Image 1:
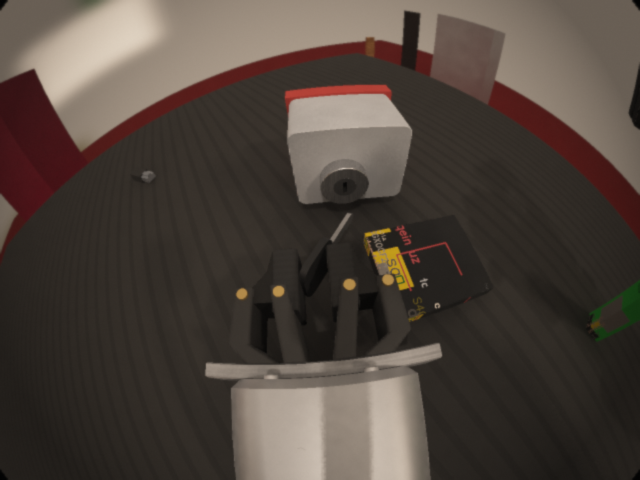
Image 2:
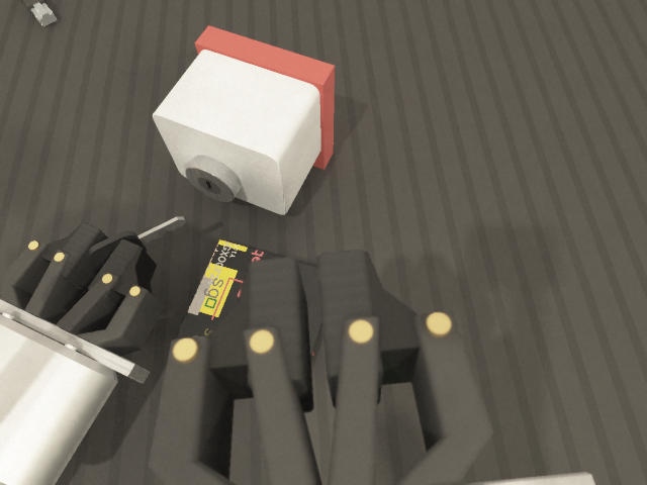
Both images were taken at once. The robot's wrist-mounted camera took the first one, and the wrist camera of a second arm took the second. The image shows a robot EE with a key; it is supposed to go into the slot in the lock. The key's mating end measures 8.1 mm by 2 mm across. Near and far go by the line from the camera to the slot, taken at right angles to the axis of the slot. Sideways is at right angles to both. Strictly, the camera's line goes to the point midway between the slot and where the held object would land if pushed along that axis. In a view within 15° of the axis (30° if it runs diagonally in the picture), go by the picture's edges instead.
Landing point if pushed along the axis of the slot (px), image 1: (344, 184)
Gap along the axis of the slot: 24.5 mm
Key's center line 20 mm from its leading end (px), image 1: (334, 242)

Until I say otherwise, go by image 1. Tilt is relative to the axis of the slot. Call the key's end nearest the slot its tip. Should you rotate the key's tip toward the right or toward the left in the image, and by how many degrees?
Toward the left, 33°
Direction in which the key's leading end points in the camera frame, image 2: [0.85, -0.47, 0.25]
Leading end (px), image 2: (184, 219)
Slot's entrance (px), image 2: (209, 185)
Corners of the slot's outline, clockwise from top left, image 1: (343, 182), (347, 181), (346, 192), (343, 192)
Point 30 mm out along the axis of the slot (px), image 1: (353, 226)
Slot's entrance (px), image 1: (345, 187)

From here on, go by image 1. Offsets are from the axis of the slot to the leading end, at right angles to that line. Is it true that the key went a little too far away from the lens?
No
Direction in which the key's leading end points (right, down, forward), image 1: [0.50, -0.72, 0.48]
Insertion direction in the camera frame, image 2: [0.40, -0.82, 0.40]
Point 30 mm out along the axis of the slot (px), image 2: (180, 230)

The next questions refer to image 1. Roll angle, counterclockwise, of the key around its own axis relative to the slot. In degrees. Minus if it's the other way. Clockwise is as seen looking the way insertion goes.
0

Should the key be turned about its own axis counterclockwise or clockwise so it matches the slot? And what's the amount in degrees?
0 degrees
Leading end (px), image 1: (351, 215)
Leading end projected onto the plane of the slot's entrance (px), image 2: (208, 183)
